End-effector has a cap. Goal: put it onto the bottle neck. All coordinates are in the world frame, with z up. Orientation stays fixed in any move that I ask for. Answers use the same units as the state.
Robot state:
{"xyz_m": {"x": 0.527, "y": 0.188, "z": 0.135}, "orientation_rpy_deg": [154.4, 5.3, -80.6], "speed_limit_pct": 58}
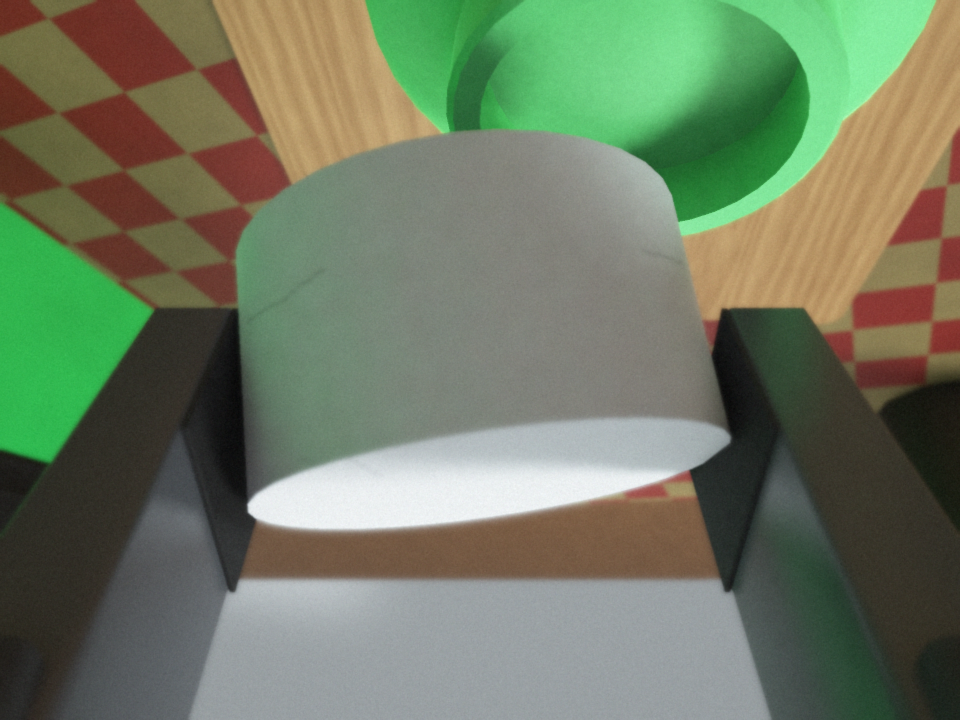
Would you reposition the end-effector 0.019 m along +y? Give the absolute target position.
{"x": 0.527, "y": 0.207, "z": 0.135}
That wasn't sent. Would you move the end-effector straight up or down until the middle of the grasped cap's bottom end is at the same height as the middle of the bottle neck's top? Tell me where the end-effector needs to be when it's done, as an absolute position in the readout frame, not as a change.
{"x": 0.527, "y": 0.188, "z": 0.120}
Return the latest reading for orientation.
[154.4, 5.3, -80.6]
